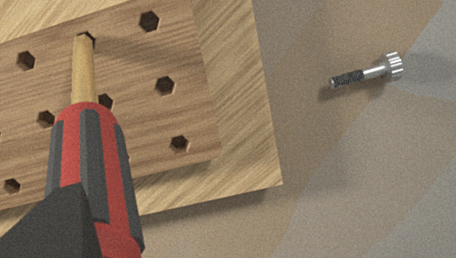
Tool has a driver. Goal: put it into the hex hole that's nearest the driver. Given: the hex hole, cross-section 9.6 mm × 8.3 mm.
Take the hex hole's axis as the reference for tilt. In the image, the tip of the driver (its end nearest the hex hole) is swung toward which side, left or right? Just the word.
left

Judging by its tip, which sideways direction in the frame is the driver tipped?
Left

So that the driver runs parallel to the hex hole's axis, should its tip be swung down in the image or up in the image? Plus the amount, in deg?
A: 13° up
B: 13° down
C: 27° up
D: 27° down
B

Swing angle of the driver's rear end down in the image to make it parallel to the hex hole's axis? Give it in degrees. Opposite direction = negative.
-13

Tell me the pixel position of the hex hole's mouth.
(85,42)

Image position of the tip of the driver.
(82,43)

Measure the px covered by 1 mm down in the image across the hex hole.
2.3

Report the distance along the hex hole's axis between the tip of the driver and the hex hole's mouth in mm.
Hard to tell when looking along the axis: roughly 0 to 18 mm. A side view would help.

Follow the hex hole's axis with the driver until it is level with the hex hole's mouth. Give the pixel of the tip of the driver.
(83,43)

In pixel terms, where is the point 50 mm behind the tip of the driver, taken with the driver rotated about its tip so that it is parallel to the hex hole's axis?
(59,52)

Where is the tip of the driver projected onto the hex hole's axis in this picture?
(84,42)
